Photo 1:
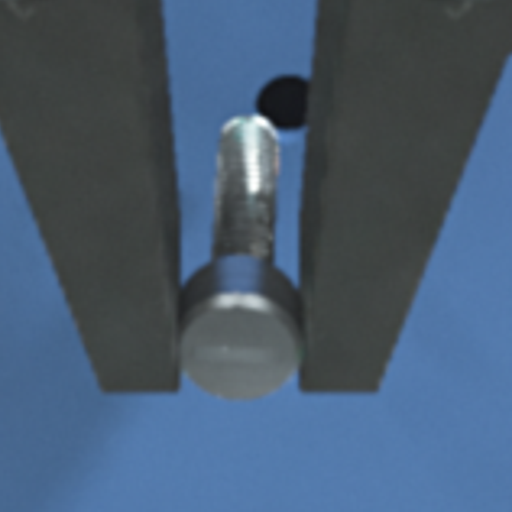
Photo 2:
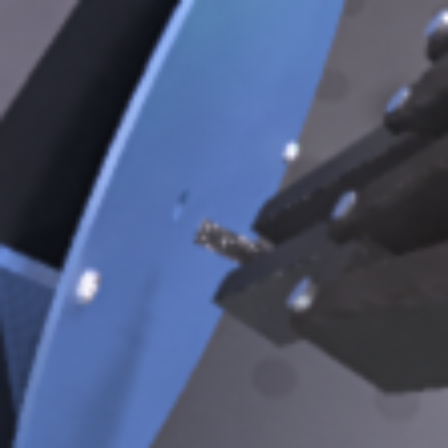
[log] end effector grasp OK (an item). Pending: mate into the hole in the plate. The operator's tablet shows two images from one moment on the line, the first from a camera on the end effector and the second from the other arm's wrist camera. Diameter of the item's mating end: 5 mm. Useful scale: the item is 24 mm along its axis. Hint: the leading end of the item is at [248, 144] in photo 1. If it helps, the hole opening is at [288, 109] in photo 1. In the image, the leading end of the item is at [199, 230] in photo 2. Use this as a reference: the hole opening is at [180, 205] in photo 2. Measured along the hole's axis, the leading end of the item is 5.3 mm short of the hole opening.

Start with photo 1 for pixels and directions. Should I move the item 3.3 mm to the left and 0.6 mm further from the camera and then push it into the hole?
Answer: No. That move goes the wrong way. Tilt the item's back end 2° to the right, pivoting on its tip. Shift the item 3.3 mm to the right and 0.6 mm further from the camera. Then guide it straight in.
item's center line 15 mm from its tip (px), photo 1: [242, 273]
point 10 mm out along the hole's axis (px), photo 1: [290, 188]
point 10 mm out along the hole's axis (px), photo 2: [232, 227]
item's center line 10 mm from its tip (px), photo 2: [251, 255]
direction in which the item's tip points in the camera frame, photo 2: [-0.88, -0.44, 0.20]
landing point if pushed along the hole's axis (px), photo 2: [171, 218]
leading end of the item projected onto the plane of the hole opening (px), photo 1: [248, 103]
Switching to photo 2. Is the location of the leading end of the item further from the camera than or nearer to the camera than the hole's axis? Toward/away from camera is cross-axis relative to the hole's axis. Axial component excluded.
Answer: nearer
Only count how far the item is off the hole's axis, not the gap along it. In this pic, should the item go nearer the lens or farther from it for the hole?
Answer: Farther
